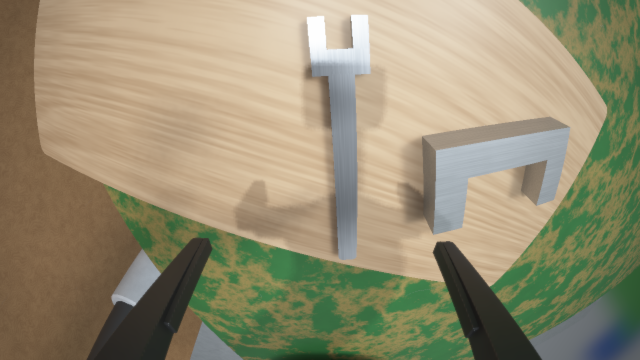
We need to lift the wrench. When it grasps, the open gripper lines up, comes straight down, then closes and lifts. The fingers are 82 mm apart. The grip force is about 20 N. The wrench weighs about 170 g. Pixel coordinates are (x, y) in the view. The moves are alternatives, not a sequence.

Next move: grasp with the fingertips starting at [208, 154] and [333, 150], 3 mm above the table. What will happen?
A finger hits the wrench on the way in.

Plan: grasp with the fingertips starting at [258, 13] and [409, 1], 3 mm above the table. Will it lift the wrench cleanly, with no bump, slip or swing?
No

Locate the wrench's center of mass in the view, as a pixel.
[344, 148]
